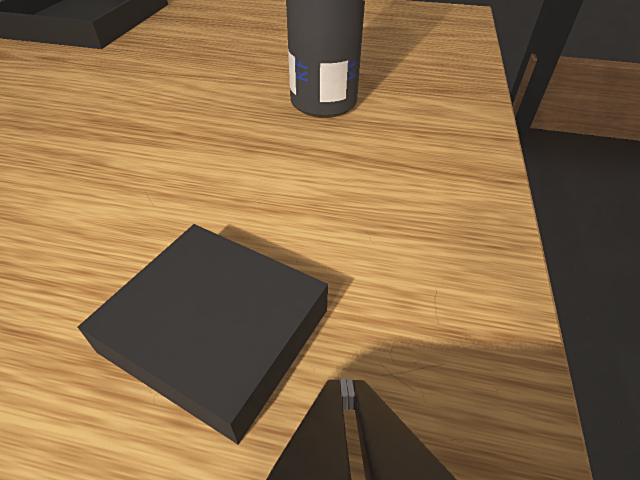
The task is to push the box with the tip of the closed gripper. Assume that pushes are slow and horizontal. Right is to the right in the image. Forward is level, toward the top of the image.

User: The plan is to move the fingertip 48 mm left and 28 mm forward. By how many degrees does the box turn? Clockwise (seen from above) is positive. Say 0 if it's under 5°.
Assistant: 0

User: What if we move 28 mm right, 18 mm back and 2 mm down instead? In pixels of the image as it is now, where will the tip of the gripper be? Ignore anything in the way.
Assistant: (428, 438)

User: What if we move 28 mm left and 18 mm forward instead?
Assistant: (275, 341)
